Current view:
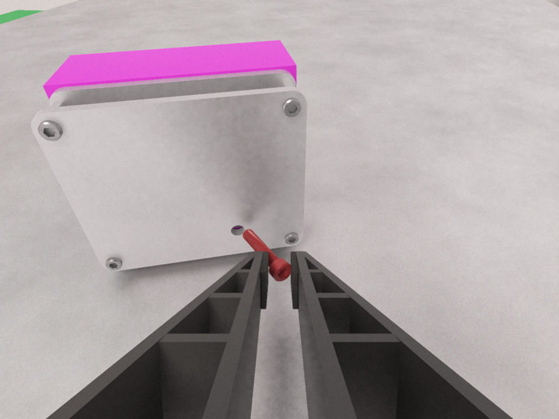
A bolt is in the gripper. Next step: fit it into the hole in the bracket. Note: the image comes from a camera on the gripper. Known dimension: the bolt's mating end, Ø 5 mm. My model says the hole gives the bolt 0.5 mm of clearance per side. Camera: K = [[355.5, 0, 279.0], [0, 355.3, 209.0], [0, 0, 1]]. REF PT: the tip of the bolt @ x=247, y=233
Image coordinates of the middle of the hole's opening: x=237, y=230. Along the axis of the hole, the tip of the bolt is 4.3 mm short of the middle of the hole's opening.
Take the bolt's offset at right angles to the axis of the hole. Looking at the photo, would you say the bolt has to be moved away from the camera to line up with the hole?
Yes
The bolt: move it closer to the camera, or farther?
Farther
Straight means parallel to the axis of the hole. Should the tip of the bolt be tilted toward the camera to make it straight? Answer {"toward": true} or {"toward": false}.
{"toward": true}
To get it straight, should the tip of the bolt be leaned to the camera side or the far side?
Lean it 8° to the camera side.
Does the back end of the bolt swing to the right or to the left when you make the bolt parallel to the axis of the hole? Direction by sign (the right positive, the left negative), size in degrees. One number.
-21
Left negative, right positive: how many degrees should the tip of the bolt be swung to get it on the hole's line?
21°
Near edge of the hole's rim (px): x=237, y=225
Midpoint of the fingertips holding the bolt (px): x=279, y=267
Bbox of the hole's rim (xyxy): [230, 225, 244, 235]
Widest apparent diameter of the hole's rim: 14 px
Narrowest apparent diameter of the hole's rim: 10 px
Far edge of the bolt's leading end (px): x=248, y=238
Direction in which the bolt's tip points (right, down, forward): [-0.51, -0.43, 0.75]
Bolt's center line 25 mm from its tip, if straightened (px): x=254, y=280
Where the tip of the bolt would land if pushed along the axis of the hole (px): x=246, y=226
